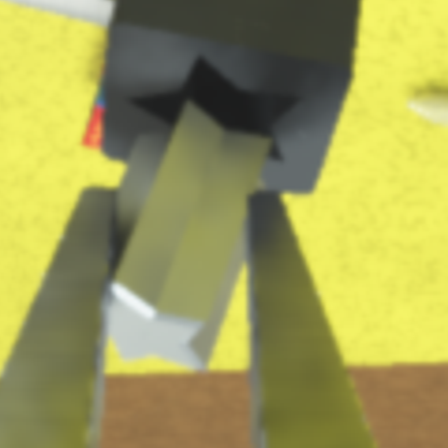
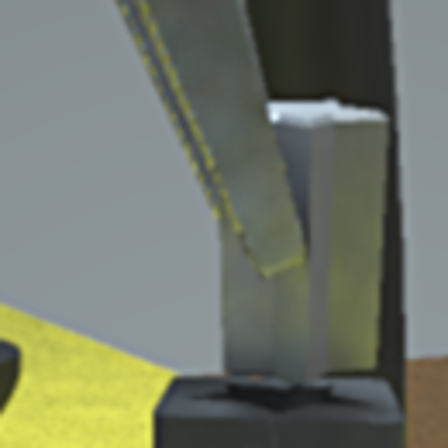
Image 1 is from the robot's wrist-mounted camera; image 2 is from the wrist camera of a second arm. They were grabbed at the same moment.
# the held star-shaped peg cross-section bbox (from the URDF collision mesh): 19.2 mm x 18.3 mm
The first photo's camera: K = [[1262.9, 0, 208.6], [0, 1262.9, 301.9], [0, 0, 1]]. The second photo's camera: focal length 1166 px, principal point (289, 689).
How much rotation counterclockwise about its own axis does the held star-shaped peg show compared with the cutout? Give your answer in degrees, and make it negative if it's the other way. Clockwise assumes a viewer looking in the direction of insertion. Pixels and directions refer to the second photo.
+7
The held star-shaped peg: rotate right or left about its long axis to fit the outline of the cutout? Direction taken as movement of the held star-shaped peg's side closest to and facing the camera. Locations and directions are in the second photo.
left
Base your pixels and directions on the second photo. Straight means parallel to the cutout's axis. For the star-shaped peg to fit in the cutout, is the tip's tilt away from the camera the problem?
Yes
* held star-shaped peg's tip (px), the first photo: (212, 149)
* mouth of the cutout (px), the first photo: (218, 117)
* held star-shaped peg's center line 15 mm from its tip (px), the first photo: (177, 239)
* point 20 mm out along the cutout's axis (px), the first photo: (195, 245)
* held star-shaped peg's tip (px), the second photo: (296, 366)
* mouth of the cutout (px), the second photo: (278, 396)
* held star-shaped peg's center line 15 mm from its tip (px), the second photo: (298, 242)
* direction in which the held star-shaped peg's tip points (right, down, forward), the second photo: [-0.01, 0.84, 0.54]
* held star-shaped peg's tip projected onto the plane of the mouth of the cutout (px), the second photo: (295, 396)
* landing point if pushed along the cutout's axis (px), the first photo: (216, 126)
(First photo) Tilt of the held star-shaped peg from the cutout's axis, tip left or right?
right
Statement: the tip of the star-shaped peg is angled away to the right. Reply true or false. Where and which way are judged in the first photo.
true
